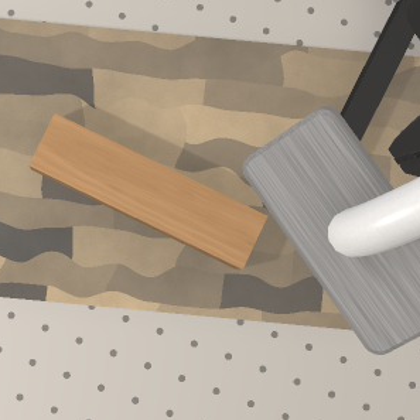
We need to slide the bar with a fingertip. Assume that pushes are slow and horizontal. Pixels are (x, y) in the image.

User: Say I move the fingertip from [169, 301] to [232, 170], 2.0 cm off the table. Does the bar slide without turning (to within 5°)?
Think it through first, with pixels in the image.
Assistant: In the image, it goes mostly up.
The center of mass is at [146, 192].
The push's line passes right of the center of mass.
Pushing up, right of the center of mass, turns it counterclockwise.
Answer: No.
